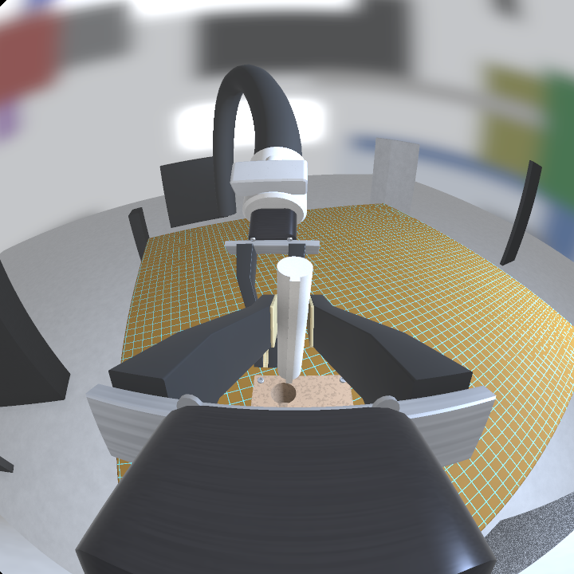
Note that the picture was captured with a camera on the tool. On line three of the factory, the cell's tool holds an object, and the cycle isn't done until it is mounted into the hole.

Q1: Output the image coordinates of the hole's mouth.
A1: (283, 393)

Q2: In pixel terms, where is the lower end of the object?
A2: (289, 369)

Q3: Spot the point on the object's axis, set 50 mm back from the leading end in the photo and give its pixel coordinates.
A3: (291, 327)

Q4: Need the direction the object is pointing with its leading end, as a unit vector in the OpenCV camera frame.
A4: [-0.04, 0.76, 0.65]

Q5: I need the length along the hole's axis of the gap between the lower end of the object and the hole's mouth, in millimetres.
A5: 15 mm

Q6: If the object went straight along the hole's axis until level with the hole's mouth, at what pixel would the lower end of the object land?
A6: (289, 380)

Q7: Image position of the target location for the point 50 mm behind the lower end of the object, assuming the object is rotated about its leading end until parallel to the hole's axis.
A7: (288, 322)

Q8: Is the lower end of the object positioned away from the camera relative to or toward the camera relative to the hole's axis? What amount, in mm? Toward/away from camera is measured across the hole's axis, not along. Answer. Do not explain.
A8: away, 12 mm

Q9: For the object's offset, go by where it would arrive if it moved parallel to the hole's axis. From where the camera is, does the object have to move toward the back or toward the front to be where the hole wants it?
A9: front

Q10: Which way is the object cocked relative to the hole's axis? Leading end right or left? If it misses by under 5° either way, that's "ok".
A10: ok

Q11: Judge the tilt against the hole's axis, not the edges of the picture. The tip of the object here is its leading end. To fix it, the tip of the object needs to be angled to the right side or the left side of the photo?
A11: It needs to be angled to the right side.

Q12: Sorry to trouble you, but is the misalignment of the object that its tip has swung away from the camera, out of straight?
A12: Yes

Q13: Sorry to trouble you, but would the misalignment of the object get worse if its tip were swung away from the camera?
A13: Yes
